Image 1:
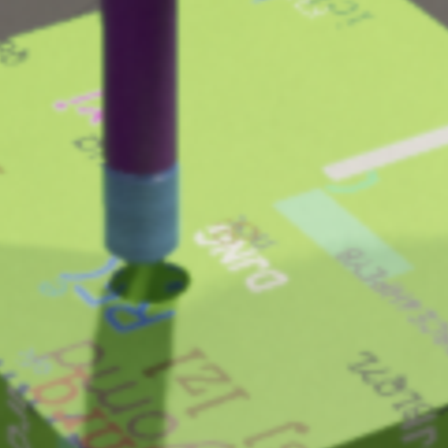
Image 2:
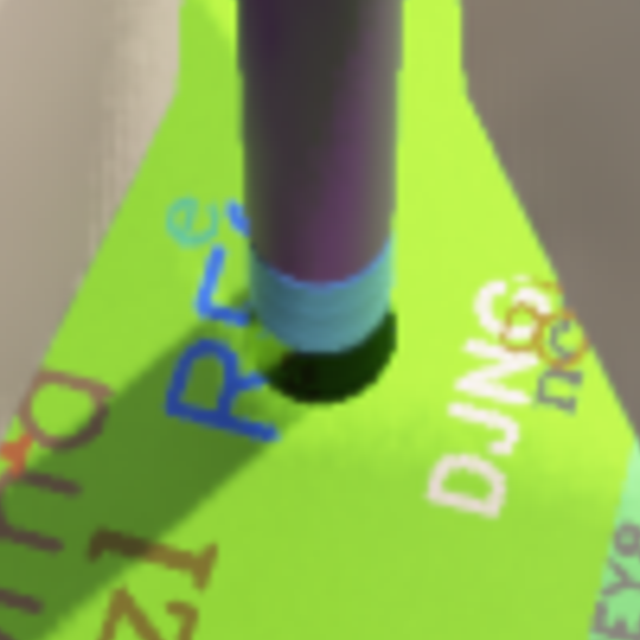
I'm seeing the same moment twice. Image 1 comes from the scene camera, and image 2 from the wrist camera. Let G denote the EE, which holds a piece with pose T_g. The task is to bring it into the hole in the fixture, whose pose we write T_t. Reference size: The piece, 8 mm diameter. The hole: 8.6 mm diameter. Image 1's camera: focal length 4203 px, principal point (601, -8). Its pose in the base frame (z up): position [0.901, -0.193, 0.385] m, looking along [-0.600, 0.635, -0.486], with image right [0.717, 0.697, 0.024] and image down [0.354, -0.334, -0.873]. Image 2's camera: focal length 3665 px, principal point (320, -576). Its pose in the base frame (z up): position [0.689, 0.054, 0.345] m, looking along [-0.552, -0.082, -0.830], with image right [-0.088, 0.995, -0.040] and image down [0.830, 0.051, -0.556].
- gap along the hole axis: 3.3 mm
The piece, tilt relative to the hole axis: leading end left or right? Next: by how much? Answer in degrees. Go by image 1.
left, 1 degree
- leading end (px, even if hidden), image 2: (319, 289)
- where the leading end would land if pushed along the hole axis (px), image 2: (322, 310)
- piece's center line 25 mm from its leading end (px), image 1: (140, 37)
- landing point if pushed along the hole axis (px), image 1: (142, 276)
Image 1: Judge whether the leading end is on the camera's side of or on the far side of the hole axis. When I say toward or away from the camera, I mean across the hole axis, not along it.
far side
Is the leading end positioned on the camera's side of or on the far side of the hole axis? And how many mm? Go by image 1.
far side, 0.9 mm
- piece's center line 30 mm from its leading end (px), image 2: (319, 65)
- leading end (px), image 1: (141, 250)
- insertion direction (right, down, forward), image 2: [0.04, 0.56, 0.83]
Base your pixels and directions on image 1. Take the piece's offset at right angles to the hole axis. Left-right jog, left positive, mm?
-0.8 mm
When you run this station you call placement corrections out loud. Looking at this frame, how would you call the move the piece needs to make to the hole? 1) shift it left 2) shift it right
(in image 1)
2
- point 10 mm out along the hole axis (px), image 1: (147, 199)
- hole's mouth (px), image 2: (321, 331)
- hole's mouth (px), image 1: (150, 281)
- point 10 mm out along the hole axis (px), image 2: (314, 266)
